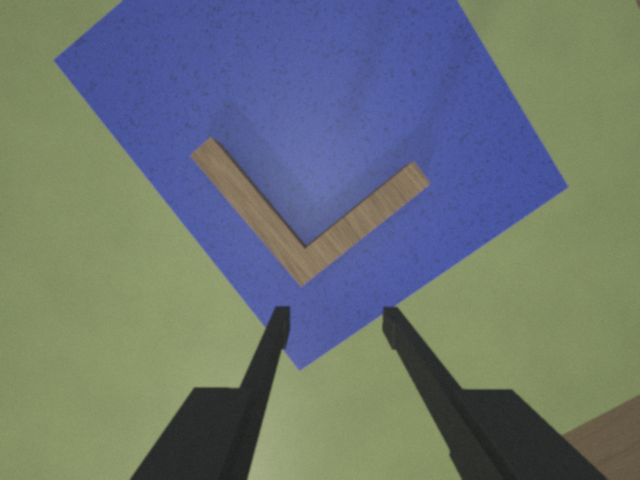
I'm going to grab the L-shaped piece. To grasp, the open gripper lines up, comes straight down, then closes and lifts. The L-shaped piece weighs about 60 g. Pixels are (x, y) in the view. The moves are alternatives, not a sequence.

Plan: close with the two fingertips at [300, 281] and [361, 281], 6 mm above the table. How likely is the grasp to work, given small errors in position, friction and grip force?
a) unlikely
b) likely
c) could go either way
a

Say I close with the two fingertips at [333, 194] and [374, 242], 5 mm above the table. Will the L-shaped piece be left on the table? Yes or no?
No

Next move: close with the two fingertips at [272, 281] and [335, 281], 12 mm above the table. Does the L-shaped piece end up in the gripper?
No

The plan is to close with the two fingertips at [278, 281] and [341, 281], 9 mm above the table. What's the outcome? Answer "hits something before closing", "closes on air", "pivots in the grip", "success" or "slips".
slips

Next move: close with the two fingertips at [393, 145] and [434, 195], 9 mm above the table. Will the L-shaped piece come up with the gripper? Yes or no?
Yes

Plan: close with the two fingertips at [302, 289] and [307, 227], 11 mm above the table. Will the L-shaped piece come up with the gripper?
Yes.

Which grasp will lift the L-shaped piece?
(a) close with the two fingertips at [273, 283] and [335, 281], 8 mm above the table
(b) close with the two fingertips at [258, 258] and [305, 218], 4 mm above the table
(b)

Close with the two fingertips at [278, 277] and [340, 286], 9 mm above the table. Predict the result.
It slips out as the fingers close.

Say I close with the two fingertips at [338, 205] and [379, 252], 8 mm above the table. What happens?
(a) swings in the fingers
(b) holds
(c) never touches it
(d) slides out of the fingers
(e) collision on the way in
b

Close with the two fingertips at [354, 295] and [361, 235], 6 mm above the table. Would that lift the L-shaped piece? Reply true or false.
false
